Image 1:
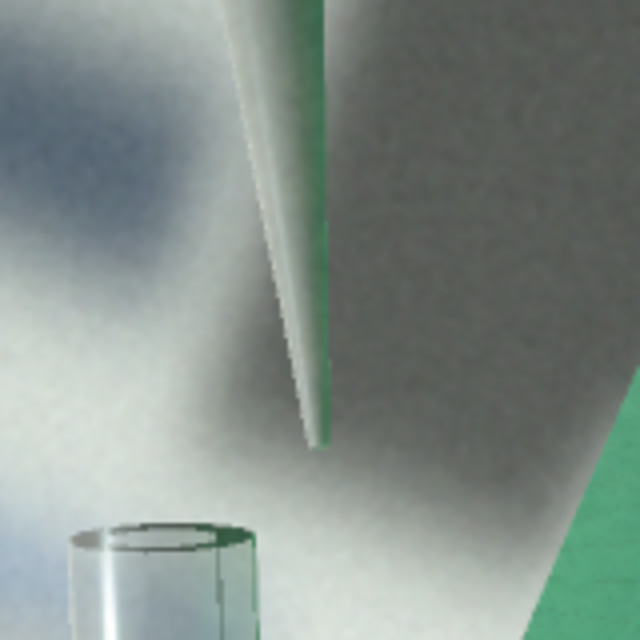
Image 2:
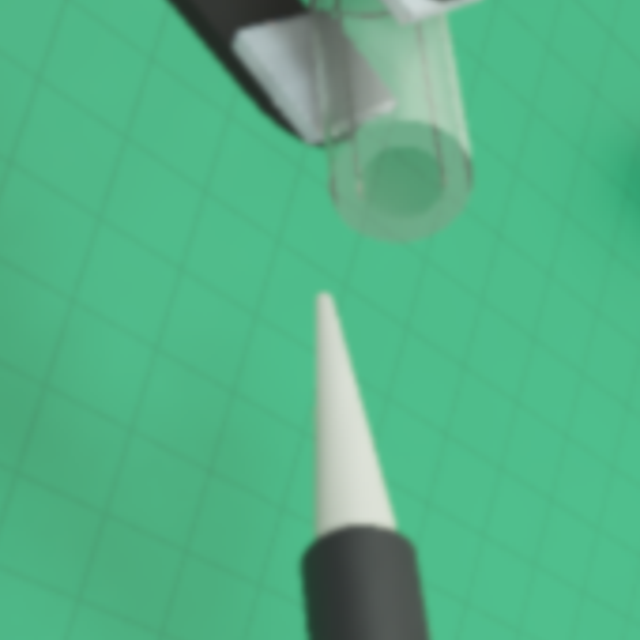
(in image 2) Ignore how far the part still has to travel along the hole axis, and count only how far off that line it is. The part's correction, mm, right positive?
11.0 mm
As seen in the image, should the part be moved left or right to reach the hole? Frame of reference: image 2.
Right
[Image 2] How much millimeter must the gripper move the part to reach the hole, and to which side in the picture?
11.0 mm to the right
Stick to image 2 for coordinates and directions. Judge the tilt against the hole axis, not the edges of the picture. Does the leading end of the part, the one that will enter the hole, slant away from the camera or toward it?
away
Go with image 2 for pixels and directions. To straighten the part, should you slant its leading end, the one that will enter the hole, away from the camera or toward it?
toward
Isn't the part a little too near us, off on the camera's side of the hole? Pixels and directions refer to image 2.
No
